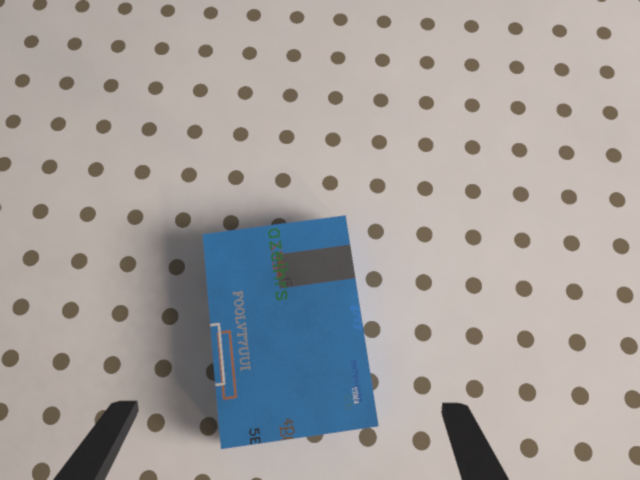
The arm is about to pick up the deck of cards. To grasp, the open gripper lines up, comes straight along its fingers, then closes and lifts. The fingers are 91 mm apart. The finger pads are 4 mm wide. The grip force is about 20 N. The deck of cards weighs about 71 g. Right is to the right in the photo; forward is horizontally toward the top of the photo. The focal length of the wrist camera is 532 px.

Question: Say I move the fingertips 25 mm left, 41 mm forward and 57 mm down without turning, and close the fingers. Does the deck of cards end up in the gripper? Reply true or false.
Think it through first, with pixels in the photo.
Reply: Open fingertips: [133, 298] and [348, 299]
Their height above the table: 8 mm
Way in: a finger hits the deck of cards at [361, 316].
Answer: false

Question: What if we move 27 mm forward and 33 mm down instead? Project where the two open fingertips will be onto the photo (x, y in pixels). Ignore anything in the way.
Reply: [173, 326] and [418, 327]

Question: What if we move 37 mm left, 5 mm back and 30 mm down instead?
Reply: [61, 416] and [319, 417]
